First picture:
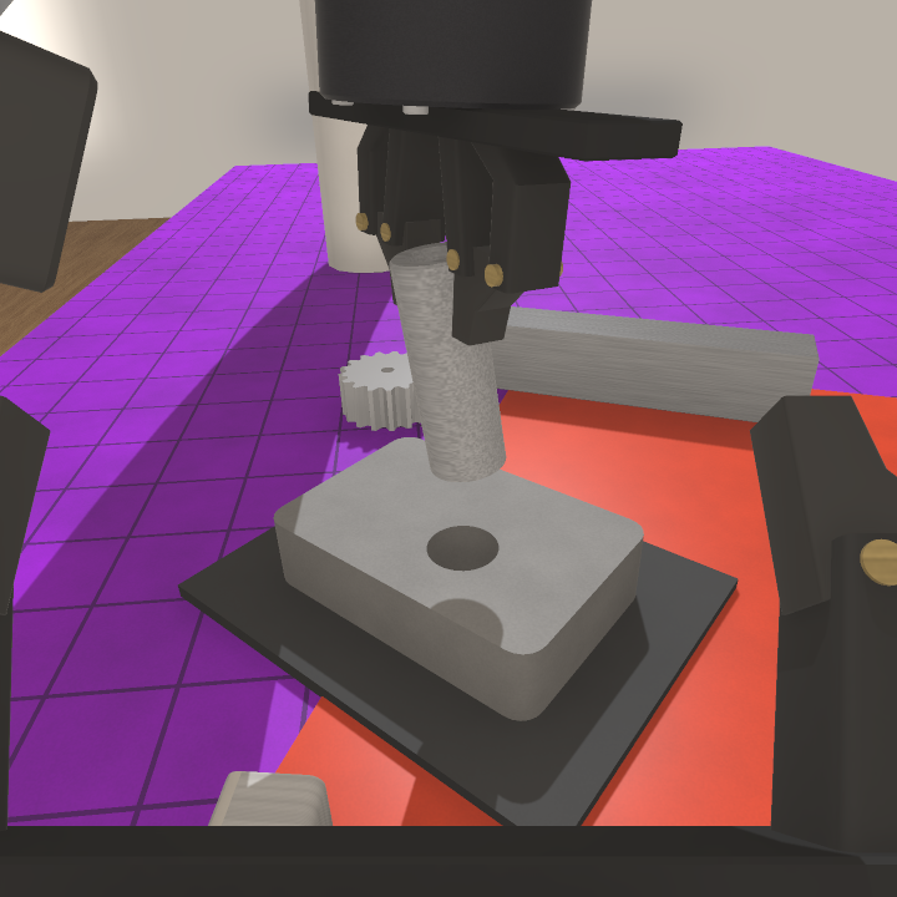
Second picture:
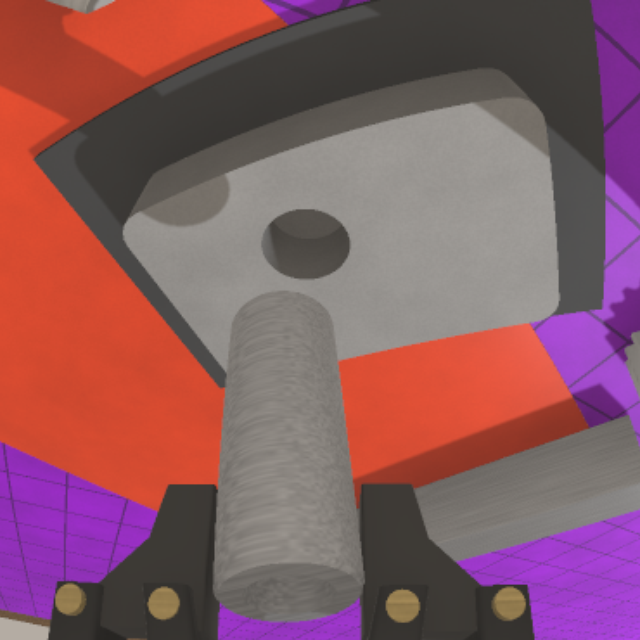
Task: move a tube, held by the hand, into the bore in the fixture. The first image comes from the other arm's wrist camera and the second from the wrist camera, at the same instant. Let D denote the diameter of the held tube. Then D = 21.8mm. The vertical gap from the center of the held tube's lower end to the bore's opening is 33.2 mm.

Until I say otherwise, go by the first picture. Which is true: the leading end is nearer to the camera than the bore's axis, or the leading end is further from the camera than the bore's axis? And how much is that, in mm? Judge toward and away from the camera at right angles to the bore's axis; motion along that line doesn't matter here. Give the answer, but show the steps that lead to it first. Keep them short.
The first picture: leading end at [468, 461], bore at [462, 547]
The second picture: leading end at [282, 333], bore at [305, 245]
Let g be the gap along the axis, d the offset away from the first picture's camera, and s the offset to the right in the first picture
s ≈ 2.1 mm
In the first picture it looks 24.2 mm out along the axis: 0.79 g + 0.62 d = 24.2
In the second picture it looks -3.7 mm across the axis (right is positive): 0.89 d - 0.45 s = -3.7
Solving: g = 33.1 mm, d = -3.1 mm
=> nearer, 3.1 mm
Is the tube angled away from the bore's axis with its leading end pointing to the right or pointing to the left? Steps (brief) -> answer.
Leading end at [468, 461]
50 mm back along its center line: [438, 291]
If it were straight, that would be at [465, 289]
The difference has a component of 26.2 px to the left
At about 4.01 px/mm, that's 26.2 / 4.01 = 6.5 mm
Its tail end leans asin(6.5 / 50) = 7° that way, so its leading end points to the right
=> right
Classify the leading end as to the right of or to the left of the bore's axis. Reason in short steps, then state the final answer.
Leading end at [468, 461], bore at [462, 547]
Gap along the axis ≈ 33.2 mm
Pushed straight in, it lands at [469, 553]
Its miss has a component of 6.9 px to the right
Scale that way ≈ 3.23 px/mm
Offset = 6.9 / 3.23 = 2.1 mm
=> right
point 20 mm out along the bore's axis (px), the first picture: [461, 493]
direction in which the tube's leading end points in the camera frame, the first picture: [0.15, 0.86, 0.48]
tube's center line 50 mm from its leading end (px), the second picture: [287, 538]
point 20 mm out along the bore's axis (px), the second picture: [302, 293]
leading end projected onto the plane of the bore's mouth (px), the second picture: [291, 246]
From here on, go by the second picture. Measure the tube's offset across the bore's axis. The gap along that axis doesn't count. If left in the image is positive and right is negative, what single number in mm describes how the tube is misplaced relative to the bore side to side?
+3.7 mm
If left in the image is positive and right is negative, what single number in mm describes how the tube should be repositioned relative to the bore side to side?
-3.7 mm
